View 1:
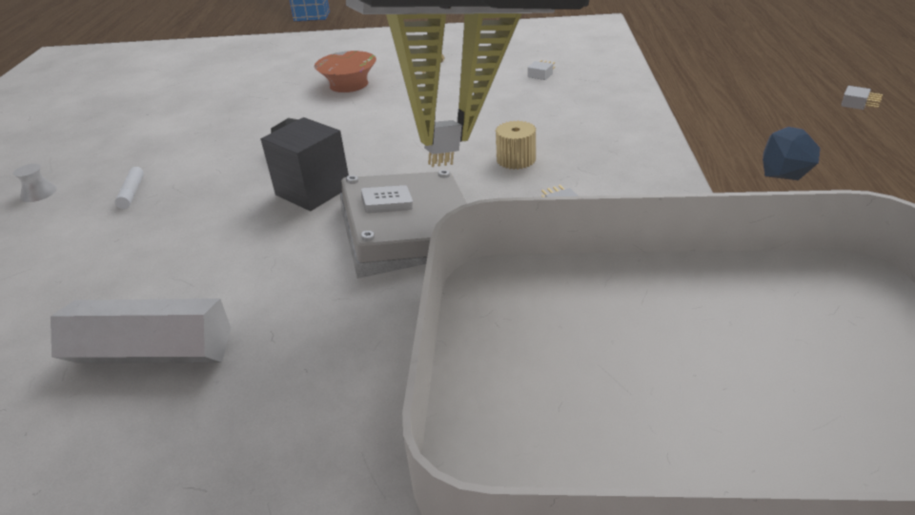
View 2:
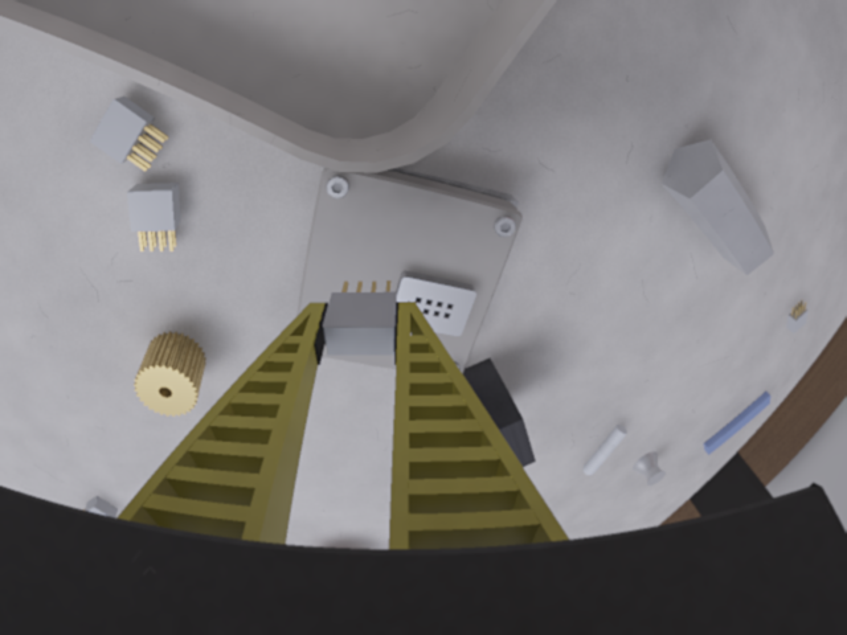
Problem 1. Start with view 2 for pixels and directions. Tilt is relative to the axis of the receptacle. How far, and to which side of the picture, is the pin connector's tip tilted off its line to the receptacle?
5° to the right
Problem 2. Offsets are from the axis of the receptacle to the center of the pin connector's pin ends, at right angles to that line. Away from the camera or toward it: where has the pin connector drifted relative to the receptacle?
Toward it
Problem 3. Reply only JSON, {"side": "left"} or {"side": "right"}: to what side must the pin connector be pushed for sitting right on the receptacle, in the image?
{"side": "right"}
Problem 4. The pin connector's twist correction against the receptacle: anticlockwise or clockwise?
The twist correction is clockwise.
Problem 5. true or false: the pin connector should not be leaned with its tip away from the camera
false
